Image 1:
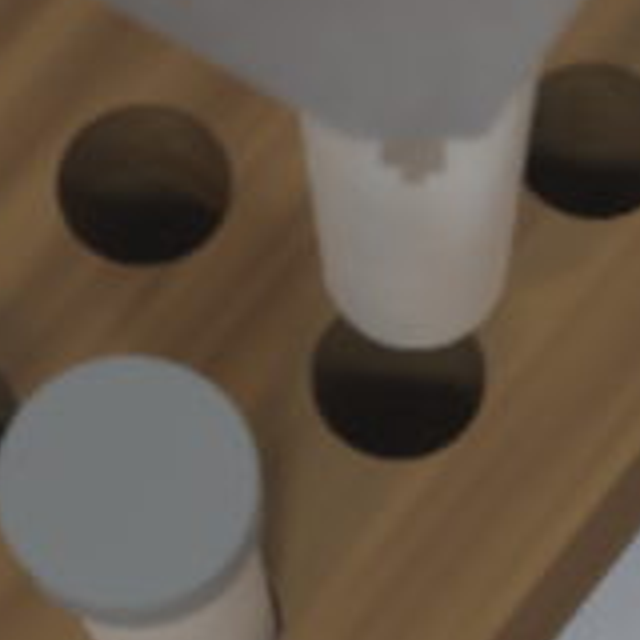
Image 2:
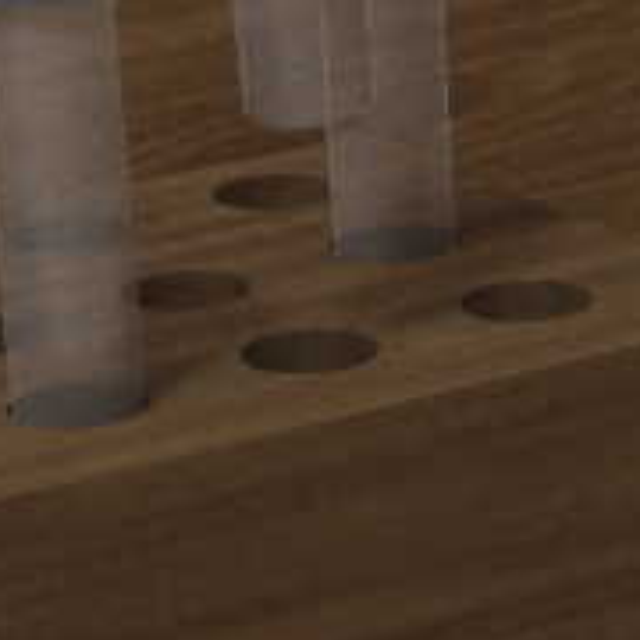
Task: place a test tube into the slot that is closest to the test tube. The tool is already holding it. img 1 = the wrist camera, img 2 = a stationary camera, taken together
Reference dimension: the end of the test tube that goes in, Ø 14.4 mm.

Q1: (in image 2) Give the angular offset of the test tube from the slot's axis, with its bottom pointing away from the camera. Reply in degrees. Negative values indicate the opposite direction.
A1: +5.5
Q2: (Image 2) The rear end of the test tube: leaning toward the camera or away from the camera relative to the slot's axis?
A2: Toward
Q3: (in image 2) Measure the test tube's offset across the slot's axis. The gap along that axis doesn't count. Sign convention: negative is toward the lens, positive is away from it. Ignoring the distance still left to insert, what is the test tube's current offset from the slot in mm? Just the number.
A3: 1.0
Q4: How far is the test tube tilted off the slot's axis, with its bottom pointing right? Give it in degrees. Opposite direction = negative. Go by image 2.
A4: +2.4
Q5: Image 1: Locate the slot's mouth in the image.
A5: (398, 376)
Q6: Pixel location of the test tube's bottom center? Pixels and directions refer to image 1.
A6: (415, 261)
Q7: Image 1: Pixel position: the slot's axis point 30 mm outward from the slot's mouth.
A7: (398, 267)
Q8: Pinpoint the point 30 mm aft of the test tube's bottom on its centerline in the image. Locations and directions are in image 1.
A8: (415, 163)
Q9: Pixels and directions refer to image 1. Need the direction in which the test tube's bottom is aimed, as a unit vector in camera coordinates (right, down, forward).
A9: [-0.11, 0.15, 0.98]
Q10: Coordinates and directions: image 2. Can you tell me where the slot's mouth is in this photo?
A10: (309, 351)
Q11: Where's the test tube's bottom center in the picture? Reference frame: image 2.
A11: (311, 112)
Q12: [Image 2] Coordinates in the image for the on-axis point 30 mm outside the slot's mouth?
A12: (292, 84)
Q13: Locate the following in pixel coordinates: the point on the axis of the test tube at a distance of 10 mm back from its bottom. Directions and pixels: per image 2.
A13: (302, 23)
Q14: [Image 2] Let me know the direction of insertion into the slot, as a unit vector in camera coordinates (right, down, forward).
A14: [0.03, 0.89, 0.45]
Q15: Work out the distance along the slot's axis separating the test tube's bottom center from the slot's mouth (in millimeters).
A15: 26.7 mm
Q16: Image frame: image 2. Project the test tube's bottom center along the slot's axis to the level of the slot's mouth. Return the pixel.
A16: (326, 347)
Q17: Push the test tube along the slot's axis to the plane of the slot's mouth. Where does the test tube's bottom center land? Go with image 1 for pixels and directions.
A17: (414, 358)
